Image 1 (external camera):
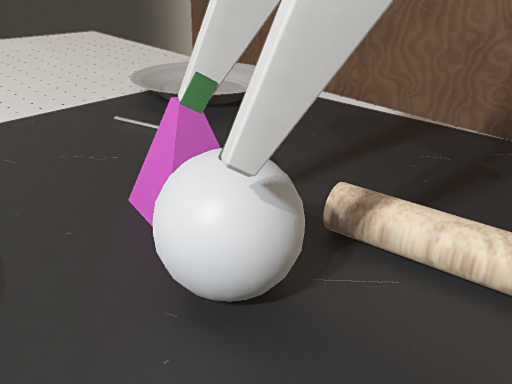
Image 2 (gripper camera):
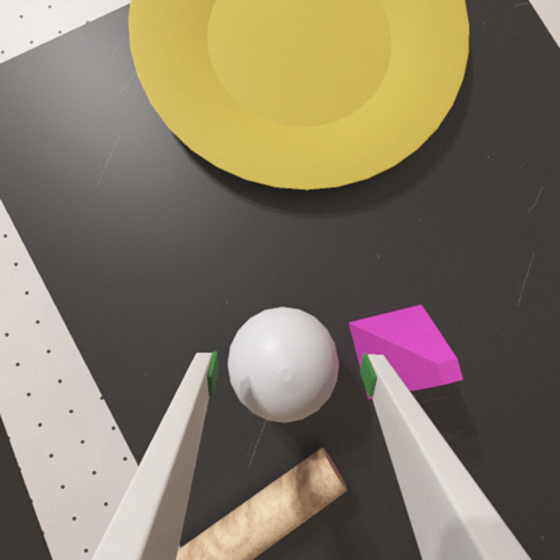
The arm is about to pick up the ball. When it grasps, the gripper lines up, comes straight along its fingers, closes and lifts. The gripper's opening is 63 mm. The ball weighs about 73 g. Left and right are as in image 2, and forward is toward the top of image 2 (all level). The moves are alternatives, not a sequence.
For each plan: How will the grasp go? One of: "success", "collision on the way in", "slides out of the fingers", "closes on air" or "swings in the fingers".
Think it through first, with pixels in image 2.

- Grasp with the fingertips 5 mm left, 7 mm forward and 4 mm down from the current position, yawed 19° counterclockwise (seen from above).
Open fingertips: (211, 367) and (343, 322)
Their height above the table: 67 mm
Way in: clear.
Between the pads: nothing. They close 6 mm to the side of it.
Answer: closes on air

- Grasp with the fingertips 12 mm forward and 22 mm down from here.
Open fingertips: (226, 328) and (348, 329)
Their height above the table: 49 mm
Way in: clear.
The fingers overlap it by 17 mm from their tips.
They meet a corner or a slope.
That's too steep for friction to hold.
Answer: slides out of the fingers
